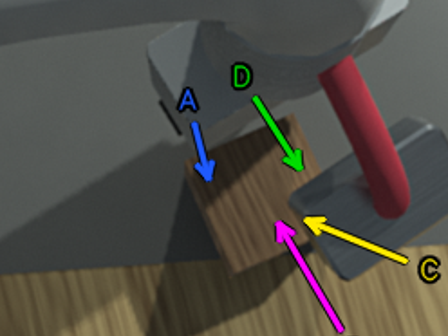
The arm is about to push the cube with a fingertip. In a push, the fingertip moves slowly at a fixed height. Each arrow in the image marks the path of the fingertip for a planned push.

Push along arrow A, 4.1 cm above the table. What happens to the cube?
It slides, and turns counterclockwise by about 15° (seen from above).
